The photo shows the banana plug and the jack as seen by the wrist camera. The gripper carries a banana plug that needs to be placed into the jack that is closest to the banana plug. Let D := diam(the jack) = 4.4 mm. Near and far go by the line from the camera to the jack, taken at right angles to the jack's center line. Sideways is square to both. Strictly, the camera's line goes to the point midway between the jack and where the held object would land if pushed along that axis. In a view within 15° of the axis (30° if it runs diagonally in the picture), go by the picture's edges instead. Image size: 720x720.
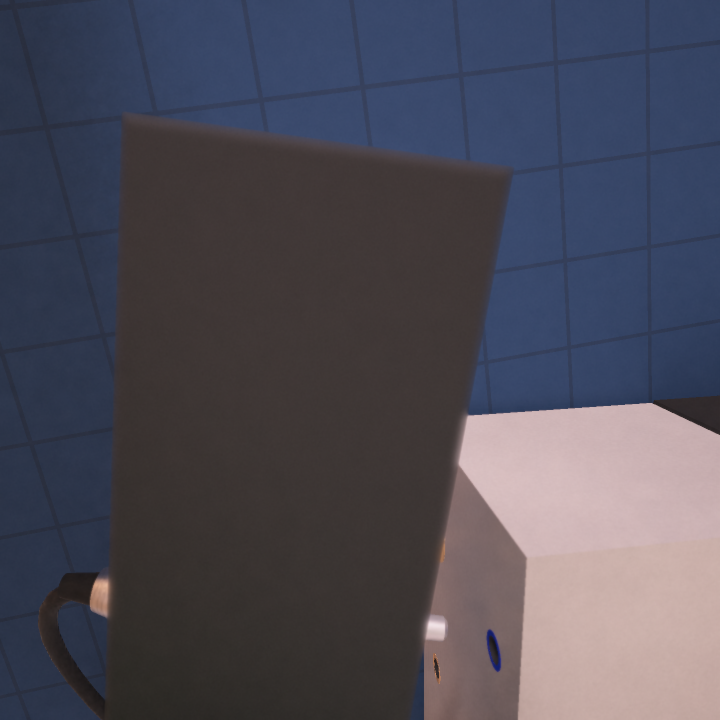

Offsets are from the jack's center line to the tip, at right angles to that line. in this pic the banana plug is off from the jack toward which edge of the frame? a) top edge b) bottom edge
a

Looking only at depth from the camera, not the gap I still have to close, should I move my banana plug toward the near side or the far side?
Toward the near side.

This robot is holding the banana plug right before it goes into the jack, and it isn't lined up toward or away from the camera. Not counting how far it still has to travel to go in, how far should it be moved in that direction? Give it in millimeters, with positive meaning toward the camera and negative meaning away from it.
+2 mm

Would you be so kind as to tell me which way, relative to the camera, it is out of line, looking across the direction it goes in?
Away from the camera

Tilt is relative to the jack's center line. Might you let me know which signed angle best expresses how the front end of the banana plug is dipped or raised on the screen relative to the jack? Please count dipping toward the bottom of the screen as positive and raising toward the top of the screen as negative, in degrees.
+12°
